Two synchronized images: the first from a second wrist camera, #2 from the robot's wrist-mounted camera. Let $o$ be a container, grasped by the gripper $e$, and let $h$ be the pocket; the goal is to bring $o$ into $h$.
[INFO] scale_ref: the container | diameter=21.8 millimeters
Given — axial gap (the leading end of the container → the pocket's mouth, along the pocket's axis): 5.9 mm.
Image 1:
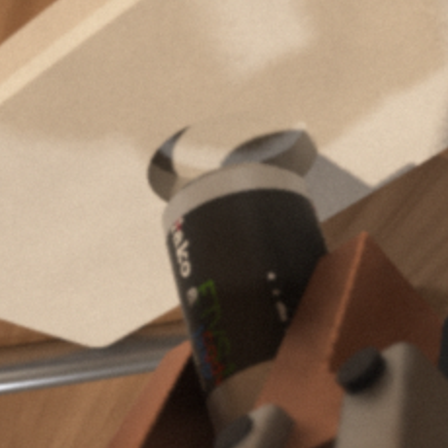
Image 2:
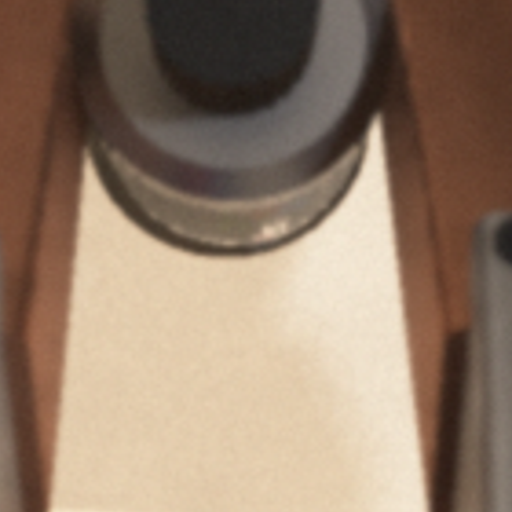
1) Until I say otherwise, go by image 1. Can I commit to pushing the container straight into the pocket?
Yes. It's lined up and straight, so guide it straight in.
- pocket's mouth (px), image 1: (233, 164)
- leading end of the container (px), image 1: (232, 197)
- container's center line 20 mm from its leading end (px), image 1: (269, 324)
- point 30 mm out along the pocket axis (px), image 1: (283, 350)
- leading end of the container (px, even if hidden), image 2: (234, 120)
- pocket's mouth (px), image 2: (227, 114)
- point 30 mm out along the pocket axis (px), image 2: (226, 60)
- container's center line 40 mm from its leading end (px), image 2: (233, 26)
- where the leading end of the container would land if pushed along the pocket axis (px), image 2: (234, 128)
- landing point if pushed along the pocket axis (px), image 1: (224, 163)

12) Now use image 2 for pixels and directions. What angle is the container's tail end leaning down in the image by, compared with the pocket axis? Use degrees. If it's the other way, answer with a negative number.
-1

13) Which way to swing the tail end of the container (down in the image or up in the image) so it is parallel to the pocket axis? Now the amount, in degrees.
down, 1°

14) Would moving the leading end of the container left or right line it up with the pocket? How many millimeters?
left, 1 mm
